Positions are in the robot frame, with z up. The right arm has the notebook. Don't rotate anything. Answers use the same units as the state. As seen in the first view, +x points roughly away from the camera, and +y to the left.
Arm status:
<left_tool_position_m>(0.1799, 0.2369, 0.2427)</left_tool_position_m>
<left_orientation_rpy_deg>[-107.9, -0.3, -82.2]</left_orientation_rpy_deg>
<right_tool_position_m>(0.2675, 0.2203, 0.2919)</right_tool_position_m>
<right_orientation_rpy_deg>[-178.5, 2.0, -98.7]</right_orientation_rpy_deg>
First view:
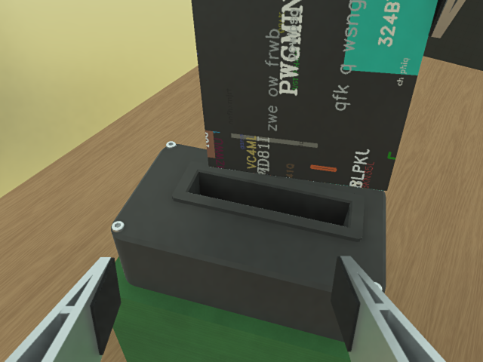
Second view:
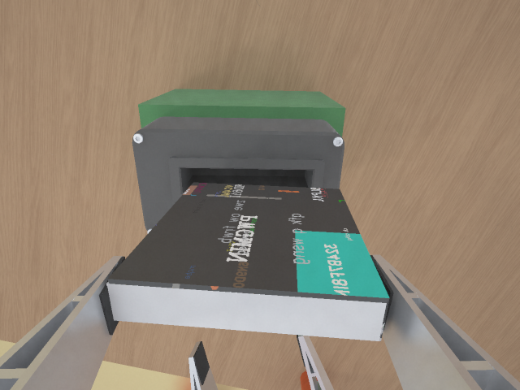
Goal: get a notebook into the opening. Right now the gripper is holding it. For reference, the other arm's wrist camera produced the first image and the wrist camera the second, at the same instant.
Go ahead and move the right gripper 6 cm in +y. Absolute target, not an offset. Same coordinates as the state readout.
(0.2675, 0.2803, 0.2919)
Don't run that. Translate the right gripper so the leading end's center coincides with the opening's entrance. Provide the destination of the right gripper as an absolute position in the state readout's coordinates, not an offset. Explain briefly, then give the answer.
Now at (0.2675, 0.2203, 0.2919)
Move by (0.0025, 0.0117, -0.0232)
x: 0.2675 + 0.0025 = 0.2700
y: 0.2203 + 0.0117 = 0.2320
z: 0.2919 - 0.0232 = 0.2687
Answer: (0.2700, 0.2320, 0.2687)
